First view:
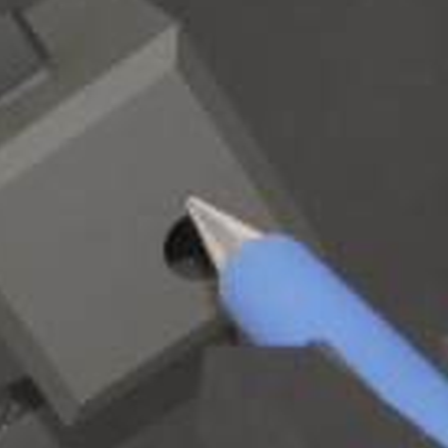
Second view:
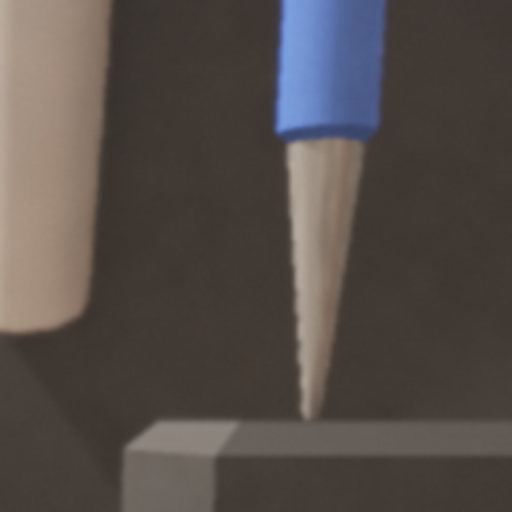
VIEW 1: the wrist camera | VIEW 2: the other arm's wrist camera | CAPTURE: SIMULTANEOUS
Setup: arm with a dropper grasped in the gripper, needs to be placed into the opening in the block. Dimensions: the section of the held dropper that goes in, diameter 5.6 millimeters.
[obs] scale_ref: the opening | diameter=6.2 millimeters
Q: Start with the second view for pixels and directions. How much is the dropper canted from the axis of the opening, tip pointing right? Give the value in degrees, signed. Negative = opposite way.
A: -1
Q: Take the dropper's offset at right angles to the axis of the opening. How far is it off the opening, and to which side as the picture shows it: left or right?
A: 3.9 mm to the left
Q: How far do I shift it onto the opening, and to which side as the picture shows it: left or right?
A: 3.9 mm to the right
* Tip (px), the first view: (192,203)
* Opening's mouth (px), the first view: (199,246)
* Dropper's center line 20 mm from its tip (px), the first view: (258,272)
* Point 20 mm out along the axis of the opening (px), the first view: (262,316)
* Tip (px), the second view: (311,419)
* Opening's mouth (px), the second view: (364,421)
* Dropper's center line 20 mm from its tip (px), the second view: (325,162)
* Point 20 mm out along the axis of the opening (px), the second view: (374,161)
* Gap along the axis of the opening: 0.2 mm
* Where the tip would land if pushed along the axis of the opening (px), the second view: (311,421)
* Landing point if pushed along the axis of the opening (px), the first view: (192,203)
